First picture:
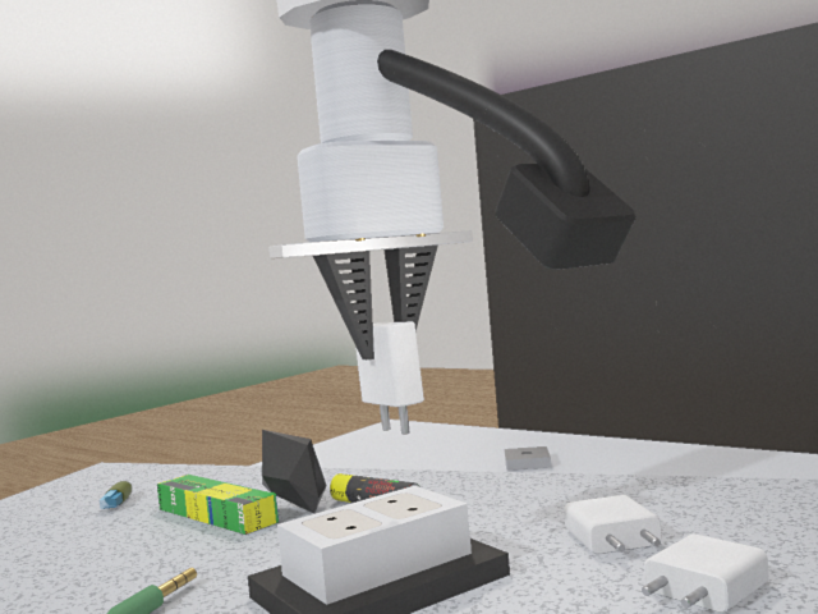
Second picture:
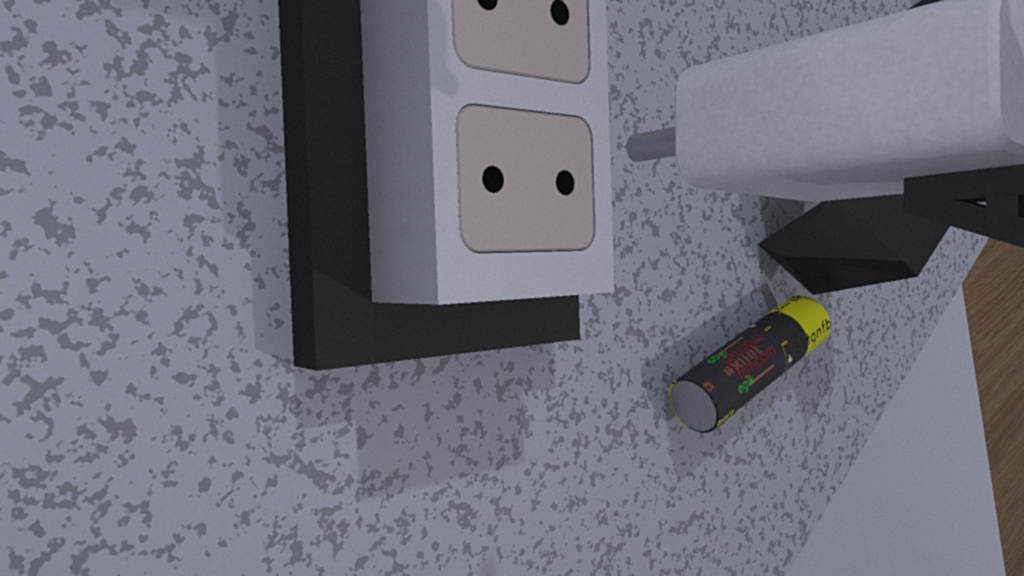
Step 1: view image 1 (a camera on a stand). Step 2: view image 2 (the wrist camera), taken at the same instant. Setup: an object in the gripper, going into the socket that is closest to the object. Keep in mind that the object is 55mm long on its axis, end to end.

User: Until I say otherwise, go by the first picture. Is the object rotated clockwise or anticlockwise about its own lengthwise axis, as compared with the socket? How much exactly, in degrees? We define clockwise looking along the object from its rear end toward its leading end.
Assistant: 2 degrees clockwise
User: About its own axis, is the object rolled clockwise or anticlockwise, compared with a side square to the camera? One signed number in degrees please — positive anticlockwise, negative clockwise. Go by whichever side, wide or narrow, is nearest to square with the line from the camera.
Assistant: 29
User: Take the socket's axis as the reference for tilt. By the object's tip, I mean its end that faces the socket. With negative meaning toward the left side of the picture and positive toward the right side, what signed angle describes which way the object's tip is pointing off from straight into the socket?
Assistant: +2°
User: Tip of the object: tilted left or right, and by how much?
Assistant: Right by 2°
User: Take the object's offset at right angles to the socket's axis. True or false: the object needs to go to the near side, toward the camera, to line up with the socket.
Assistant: False
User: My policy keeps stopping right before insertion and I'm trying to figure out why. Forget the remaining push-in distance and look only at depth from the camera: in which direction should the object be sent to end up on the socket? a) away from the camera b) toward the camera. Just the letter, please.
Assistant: a
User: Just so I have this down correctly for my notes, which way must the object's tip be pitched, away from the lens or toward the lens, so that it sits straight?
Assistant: Away
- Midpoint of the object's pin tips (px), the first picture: [396, 432]
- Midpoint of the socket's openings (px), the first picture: [402, 505]
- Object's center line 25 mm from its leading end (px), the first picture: [390, 383]
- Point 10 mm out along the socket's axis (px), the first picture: [400, 486]
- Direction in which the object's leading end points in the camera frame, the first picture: [0.12, 0.99, 0.03]
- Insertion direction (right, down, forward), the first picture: [0.09, 0.99, 0.07]
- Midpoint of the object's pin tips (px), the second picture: [671, 154]
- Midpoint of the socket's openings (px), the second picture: [530, 181]
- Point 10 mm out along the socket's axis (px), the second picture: [563, 175]
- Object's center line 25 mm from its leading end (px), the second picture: [813, 131]
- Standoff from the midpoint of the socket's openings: 37.9 mm
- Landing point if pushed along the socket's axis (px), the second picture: [525, 178]
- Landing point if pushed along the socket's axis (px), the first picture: [402, 506]
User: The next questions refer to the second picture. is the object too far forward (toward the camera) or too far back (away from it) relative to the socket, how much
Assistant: too far forward, 1.2 mm
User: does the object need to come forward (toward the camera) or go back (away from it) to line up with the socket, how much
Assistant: back, 1.2 mm
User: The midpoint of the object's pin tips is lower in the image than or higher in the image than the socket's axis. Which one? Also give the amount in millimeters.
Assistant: 0.7 mm higher
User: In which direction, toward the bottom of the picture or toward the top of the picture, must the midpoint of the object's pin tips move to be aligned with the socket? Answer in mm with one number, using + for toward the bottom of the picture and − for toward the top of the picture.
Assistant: 0.7
